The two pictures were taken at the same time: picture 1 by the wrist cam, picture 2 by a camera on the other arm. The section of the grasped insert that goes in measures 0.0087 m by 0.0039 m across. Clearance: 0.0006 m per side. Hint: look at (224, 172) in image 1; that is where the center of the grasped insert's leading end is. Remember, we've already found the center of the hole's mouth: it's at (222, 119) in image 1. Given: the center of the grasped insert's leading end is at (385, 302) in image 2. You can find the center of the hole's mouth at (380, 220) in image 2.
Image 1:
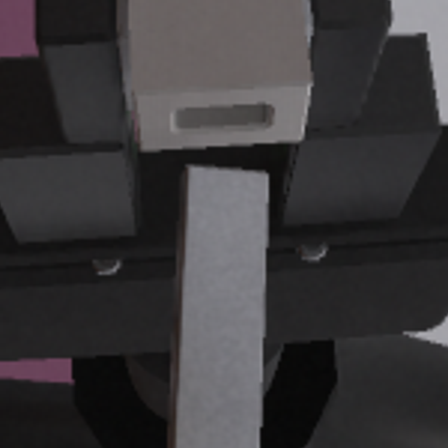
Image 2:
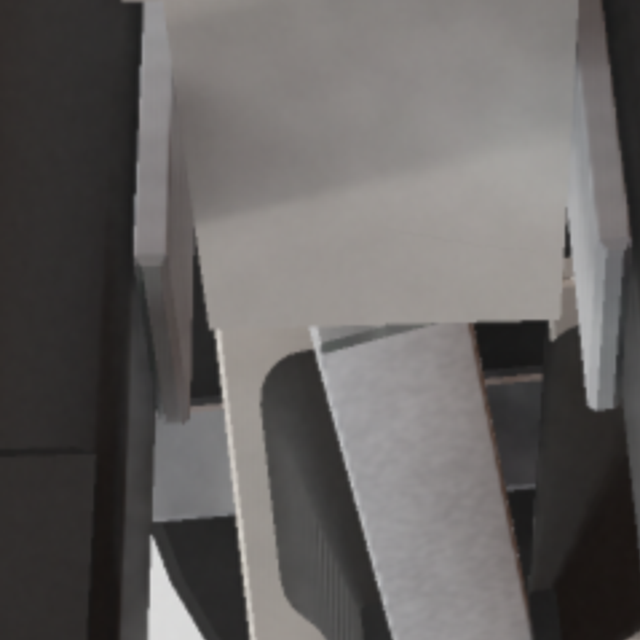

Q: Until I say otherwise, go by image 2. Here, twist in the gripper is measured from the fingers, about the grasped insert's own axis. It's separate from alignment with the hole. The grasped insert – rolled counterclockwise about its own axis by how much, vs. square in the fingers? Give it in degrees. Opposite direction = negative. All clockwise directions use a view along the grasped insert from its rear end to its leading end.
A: -12
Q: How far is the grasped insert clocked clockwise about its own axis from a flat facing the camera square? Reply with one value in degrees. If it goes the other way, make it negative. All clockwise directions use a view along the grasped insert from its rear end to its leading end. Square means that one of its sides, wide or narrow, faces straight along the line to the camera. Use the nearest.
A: 2
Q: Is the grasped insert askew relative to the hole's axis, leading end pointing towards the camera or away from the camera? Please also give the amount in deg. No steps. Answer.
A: 7° away
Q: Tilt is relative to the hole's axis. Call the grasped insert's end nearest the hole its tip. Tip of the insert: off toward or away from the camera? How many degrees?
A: Away, 7°
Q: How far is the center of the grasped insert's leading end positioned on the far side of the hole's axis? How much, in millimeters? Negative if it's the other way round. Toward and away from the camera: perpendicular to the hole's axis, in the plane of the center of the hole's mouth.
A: -2.0
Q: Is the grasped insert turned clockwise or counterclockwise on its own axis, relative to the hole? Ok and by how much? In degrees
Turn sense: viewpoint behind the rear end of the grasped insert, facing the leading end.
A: 12° clockwise
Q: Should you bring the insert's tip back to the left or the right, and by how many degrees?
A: The right, 7°
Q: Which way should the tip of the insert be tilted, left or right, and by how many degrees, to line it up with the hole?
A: Right, 7 degrees
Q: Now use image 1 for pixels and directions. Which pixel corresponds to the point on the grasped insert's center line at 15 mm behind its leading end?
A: (218, 313)
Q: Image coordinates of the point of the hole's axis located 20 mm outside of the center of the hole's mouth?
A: (237, 300)
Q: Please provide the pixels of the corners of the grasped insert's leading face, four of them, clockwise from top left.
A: (190, 163), (265, 172), (257, 180), (185, 172)
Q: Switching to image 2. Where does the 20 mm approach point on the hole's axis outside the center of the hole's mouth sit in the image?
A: (388, 404)
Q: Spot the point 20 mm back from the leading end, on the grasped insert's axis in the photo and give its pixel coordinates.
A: (433, 508)
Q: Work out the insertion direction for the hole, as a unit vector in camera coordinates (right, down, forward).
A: [-0.06, -0.64, -0.77]
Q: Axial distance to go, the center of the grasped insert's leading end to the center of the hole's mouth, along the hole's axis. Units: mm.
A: 5.2 mm
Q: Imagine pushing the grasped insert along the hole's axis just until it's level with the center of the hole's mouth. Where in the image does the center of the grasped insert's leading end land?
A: (383, 251)
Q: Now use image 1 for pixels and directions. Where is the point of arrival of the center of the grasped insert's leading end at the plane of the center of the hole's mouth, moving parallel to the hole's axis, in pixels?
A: (221, 128)
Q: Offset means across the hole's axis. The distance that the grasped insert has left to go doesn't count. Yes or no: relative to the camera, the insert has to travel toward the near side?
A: Yes
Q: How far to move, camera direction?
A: 2.0 mm toward the camera.
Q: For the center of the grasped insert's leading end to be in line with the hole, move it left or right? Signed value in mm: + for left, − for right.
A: -0.2
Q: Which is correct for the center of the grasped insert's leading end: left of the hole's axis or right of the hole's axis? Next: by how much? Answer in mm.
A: 0.2 mm left
